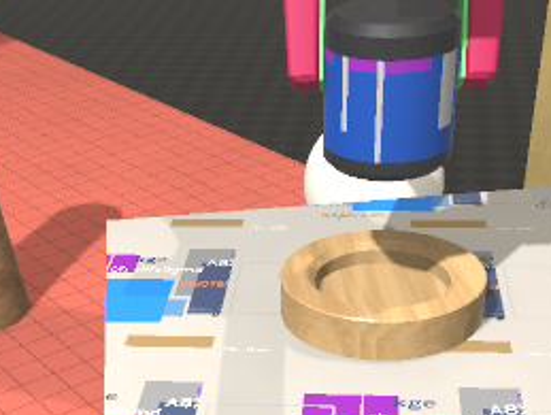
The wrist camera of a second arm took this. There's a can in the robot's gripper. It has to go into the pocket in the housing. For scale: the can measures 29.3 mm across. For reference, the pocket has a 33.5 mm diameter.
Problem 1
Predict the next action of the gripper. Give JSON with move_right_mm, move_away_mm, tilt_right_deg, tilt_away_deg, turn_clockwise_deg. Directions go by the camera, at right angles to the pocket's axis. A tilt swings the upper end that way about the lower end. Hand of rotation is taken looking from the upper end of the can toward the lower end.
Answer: {"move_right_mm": 0.4, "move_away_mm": -0.7, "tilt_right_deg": 0, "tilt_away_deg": 0, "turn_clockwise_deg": 0}
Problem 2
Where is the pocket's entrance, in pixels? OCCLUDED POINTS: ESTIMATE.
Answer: (382, 271)
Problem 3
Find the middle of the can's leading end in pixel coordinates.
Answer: (386, 161)
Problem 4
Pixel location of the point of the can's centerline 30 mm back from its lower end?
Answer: (392, 21)
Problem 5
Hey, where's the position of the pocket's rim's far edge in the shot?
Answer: (384, 242)
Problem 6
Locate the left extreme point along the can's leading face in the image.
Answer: (331, 160)
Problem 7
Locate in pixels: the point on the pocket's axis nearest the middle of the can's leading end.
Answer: (387, 162)
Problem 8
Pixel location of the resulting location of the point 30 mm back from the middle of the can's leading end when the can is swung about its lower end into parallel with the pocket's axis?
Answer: (392, 21)
